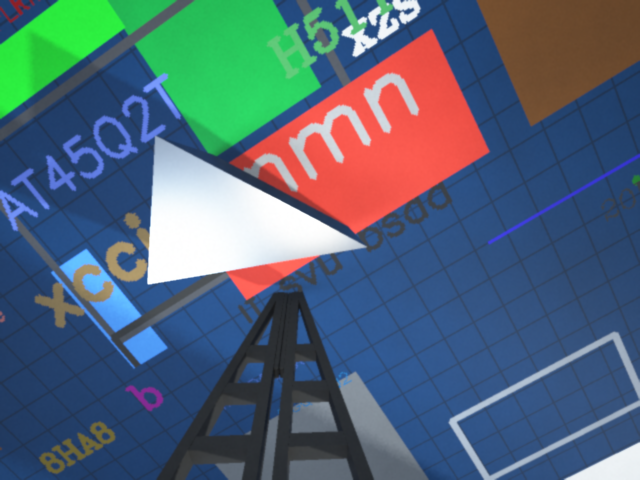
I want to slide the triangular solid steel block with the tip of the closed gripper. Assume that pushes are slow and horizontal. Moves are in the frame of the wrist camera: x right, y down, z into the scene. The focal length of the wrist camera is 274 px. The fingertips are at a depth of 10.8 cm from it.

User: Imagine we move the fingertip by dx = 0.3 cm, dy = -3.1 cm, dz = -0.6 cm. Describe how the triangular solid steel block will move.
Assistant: It slides, and turns counterclockwise by about 25° (seen from above).
